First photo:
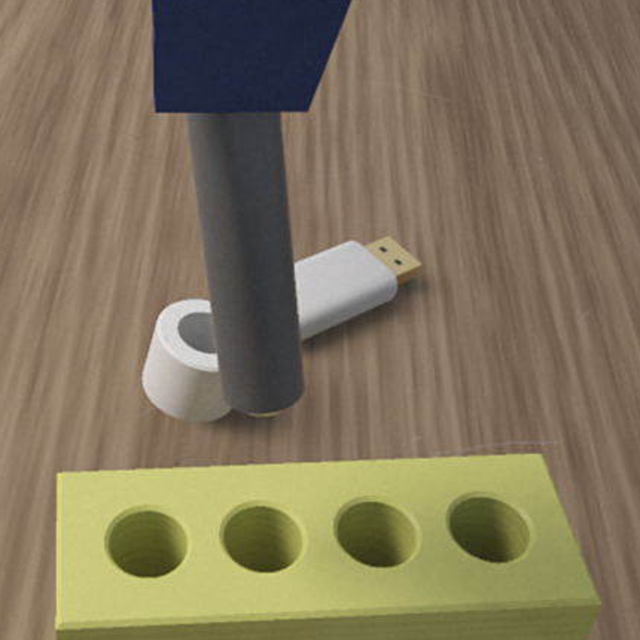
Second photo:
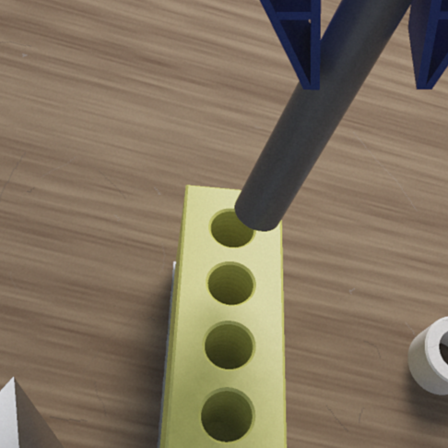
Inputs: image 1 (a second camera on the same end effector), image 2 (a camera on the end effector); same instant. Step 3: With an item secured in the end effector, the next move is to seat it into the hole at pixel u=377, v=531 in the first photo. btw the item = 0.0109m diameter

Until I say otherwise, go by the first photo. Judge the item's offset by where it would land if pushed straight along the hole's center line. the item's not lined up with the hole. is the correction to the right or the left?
to the right

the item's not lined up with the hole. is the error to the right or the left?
to the left

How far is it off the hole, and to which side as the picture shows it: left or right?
18 mm to the left

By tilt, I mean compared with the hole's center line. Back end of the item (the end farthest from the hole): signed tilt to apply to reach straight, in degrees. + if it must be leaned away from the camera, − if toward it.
-10°

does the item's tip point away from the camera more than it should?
no

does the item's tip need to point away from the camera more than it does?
yes

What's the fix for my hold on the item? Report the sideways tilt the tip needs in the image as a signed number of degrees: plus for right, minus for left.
-10°

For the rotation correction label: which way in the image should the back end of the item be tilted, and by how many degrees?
Right, 10°
